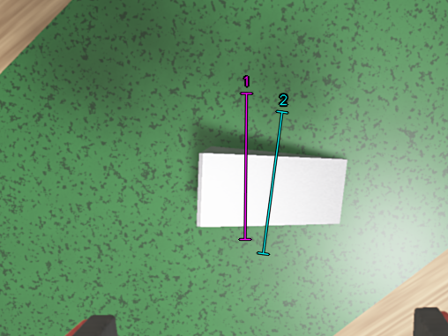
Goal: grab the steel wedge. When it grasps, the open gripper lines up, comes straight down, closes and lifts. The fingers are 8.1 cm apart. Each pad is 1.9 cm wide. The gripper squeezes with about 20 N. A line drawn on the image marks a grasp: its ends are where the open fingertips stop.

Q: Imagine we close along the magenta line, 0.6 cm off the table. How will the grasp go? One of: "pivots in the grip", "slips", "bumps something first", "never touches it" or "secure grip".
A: secure grip
